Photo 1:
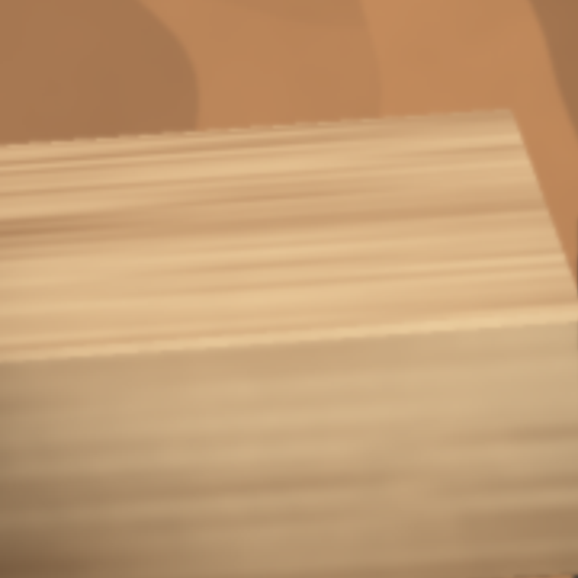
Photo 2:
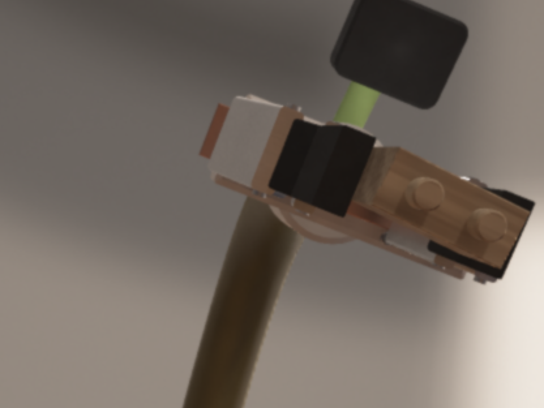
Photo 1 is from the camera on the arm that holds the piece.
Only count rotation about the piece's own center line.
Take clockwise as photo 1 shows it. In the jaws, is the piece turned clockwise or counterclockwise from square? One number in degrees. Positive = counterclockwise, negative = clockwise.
4
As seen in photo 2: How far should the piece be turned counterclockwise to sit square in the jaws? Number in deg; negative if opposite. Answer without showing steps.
4
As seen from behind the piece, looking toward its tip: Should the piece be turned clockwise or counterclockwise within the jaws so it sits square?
clockwise
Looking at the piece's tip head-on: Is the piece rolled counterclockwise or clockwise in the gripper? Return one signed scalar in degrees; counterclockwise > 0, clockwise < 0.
-4
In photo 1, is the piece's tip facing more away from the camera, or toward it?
away
